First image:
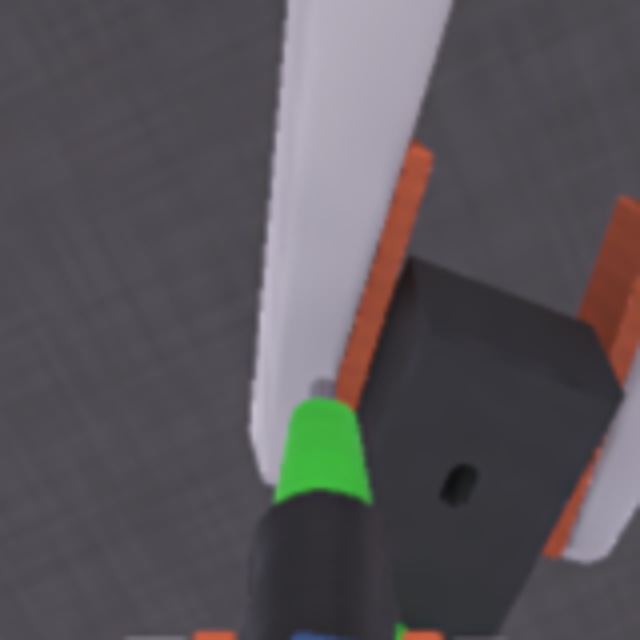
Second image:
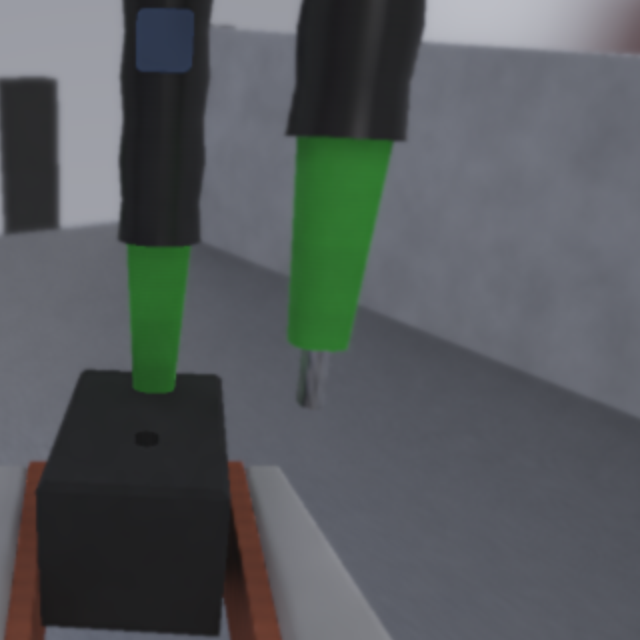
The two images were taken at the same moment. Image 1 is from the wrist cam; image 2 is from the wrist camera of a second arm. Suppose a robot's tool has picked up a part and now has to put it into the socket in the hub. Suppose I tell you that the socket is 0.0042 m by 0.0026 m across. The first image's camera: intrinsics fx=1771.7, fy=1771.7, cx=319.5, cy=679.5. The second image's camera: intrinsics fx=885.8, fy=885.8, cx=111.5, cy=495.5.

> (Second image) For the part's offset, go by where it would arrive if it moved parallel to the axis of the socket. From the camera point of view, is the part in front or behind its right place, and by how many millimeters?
In front, 5 mm

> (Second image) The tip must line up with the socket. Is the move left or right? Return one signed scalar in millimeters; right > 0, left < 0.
-16

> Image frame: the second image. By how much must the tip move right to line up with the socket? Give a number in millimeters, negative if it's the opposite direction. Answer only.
-16

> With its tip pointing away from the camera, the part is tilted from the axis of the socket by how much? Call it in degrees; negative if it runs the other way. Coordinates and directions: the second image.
-4

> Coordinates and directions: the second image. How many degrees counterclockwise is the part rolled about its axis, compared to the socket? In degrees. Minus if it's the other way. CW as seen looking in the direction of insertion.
+11
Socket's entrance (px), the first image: x=459, y=485
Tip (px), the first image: x=321, y=397
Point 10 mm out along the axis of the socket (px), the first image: x=473, y=543
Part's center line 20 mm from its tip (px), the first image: x=320, y=534
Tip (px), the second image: x=308, y=404
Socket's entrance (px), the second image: x=146, y=438
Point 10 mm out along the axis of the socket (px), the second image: x=149, y=346
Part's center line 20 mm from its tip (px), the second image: x=338, y=179
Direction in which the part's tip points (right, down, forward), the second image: [-0.05, 0.93, 0.37]
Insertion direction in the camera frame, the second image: [-0.01, 0.90, 0.44]
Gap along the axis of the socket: 7 mm
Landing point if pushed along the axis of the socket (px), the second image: x=301, y=469
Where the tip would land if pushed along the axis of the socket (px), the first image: x=317, y=362

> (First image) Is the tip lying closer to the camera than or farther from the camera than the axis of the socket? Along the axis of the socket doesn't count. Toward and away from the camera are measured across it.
Closer

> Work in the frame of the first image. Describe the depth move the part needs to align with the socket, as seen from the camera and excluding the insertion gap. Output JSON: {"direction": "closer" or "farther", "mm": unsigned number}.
{"direction": "farther", "mm": 13}

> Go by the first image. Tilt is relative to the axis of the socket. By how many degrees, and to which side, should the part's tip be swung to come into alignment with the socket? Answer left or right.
4 degrees, left

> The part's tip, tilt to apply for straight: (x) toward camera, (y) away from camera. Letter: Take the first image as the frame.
y

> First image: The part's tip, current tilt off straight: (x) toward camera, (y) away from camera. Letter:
x

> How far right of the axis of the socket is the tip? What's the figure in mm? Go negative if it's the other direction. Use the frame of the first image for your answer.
-10
